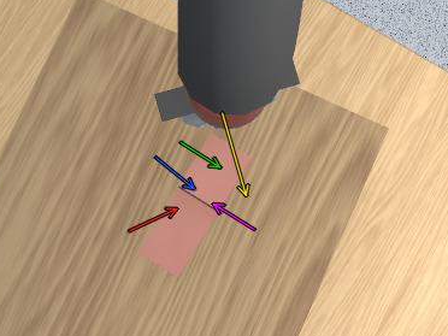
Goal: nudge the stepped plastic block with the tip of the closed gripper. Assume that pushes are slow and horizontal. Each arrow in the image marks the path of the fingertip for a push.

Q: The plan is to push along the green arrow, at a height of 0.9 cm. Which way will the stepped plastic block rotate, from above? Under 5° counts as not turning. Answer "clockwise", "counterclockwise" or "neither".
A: clockwise

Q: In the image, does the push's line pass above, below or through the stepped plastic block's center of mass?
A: Above it

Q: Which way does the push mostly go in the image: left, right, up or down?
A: right

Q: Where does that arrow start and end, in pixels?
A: From (180, 142) to (219, 167)
